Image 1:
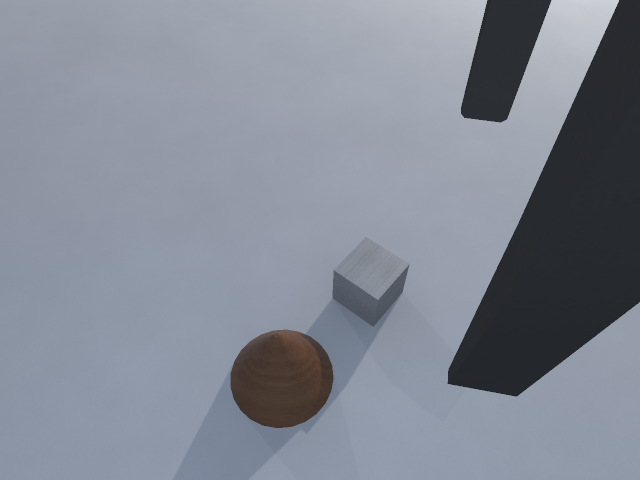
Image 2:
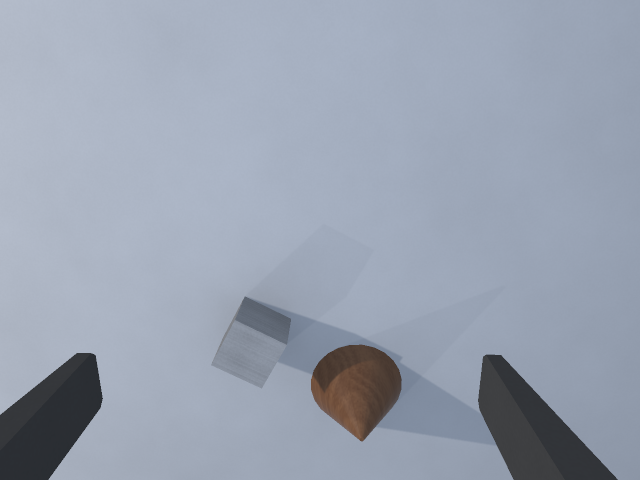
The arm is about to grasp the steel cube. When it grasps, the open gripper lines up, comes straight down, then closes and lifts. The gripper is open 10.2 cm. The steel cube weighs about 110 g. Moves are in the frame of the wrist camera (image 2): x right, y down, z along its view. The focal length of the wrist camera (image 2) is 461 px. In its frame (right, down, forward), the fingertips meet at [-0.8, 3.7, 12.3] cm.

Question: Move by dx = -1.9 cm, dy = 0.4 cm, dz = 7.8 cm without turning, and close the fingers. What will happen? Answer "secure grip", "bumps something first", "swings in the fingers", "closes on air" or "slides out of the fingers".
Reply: secure grip

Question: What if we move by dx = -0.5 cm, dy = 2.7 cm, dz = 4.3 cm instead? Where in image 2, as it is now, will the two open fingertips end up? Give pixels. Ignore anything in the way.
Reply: [143, 418] and [426, 419]

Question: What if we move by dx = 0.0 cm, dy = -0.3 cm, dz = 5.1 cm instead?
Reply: [163, 328] and [433, 329]
